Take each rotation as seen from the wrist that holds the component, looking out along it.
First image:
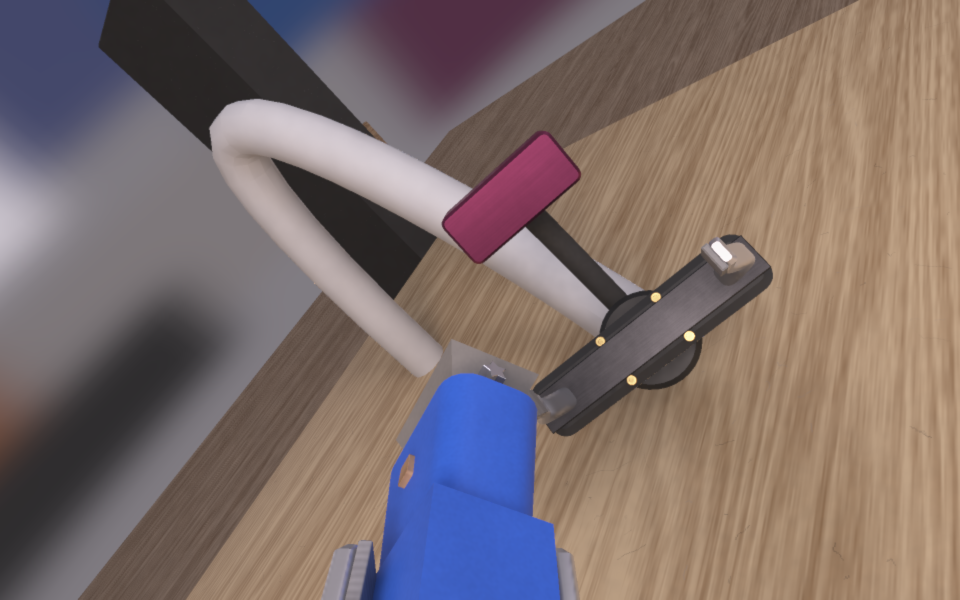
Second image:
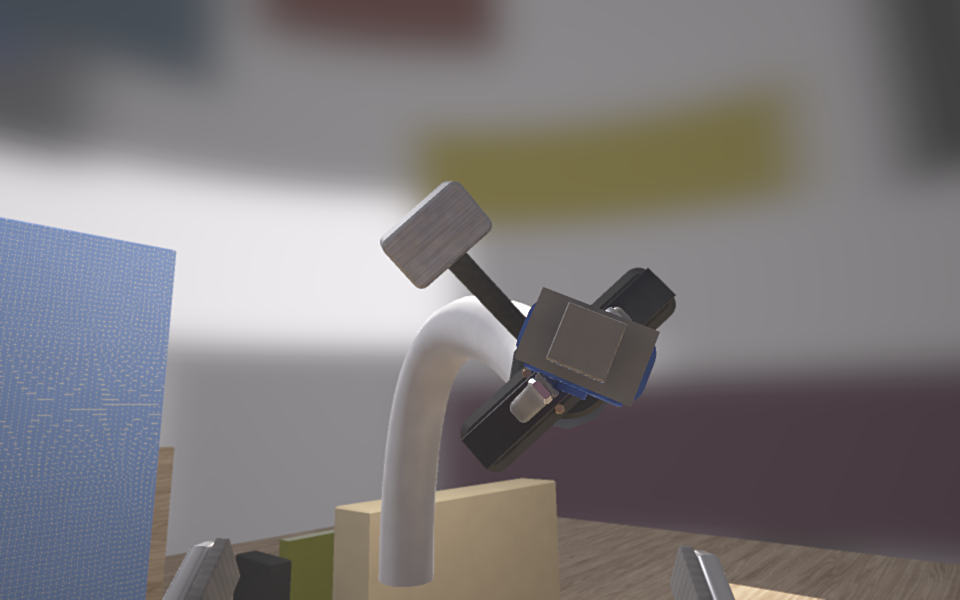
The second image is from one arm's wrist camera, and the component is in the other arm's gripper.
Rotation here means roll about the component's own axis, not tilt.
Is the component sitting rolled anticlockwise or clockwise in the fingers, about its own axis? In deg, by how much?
clockwise, 24.7°
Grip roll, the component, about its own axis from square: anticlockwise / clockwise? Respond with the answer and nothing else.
clockwise
